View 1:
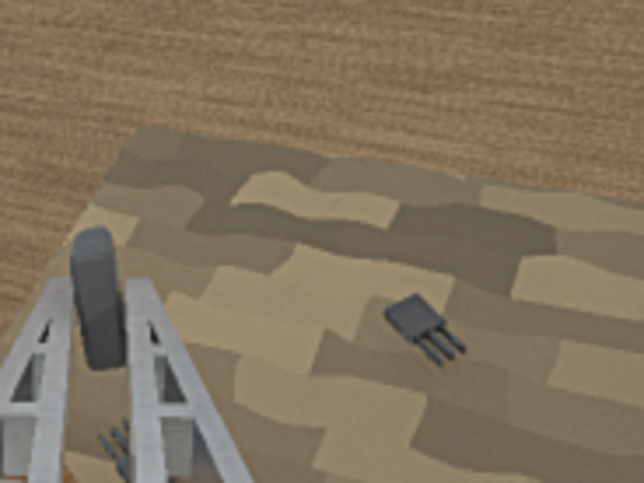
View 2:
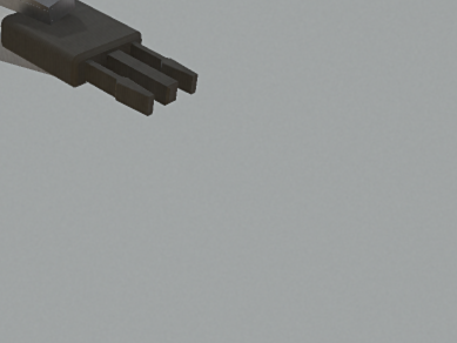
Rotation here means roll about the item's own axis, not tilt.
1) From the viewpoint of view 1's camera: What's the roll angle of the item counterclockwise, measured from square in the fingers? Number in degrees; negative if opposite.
+10

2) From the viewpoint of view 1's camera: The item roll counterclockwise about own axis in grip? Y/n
yes

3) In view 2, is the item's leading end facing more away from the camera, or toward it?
toward

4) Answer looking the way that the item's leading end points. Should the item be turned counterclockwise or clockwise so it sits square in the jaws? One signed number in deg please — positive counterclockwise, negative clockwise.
-10
